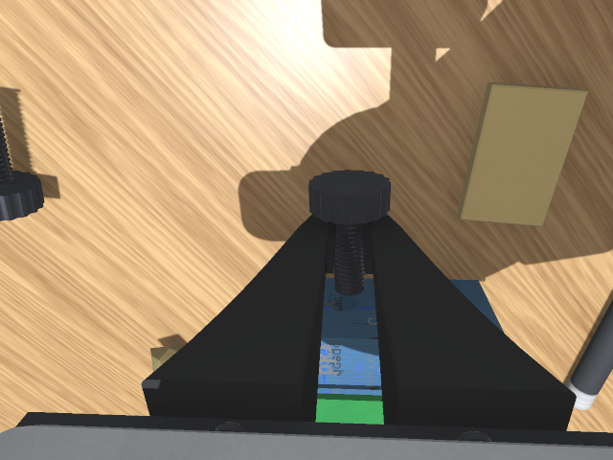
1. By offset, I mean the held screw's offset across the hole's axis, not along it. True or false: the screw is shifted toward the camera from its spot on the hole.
False
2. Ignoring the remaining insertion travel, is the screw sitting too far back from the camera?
Yes.
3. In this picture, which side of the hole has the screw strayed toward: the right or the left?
It has strayed toward the right.
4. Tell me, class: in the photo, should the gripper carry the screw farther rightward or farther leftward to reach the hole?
It should carry it farther leftward.
